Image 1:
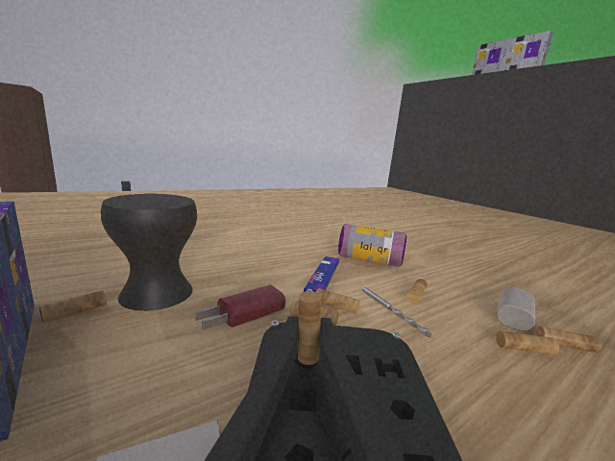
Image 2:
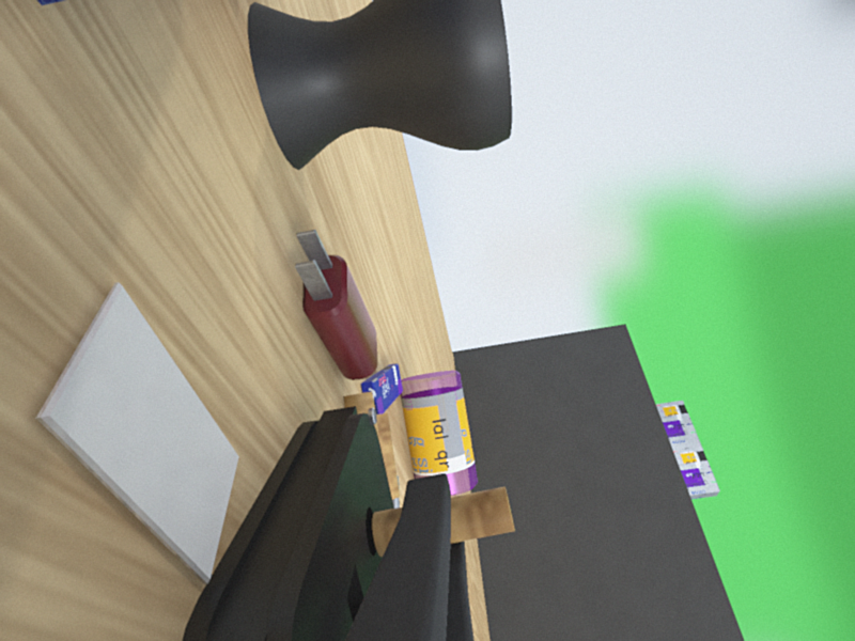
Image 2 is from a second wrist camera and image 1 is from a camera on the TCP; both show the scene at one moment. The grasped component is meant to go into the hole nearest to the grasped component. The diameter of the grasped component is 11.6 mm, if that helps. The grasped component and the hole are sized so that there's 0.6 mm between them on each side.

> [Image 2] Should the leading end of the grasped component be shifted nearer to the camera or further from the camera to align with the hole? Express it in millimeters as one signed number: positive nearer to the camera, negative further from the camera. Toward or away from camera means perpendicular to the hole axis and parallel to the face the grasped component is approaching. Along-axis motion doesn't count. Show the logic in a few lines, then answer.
Image 2: tip at (378,534), hole at (371,531)
Image 1: tip at (308,357), hole at (305,359)
Let g be the gap along the axis, d the offset away from image 2's camera, and s the offset downward in image 2
s ≈ 1.0 mm
In image 2 it looks 1.8 mm out along the axis: 0.98 g + 0.22 d = 1.8
In image 1 it looks 1.3 mm across the axis (right is positive): 0.53 d + 0.85 s = 1.3
Solving: g = 1.6 mm, d = 0.8 mm
=> +0.8
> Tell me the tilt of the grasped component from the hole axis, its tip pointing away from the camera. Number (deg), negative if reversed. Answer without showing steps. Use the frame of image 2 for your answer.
+2
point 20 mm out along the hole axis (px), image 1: (308,328)
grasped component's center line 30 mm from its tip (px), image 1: (309,308)
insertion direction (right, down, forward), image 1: [-0.08, 0.96, 0.28]
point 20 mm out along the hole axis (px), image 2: (443,521)
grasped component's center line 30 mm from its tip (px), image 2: (485,513)
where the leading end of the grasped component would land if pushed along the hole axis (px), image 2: (372,534)
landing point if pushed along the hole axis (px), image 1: (308,359)
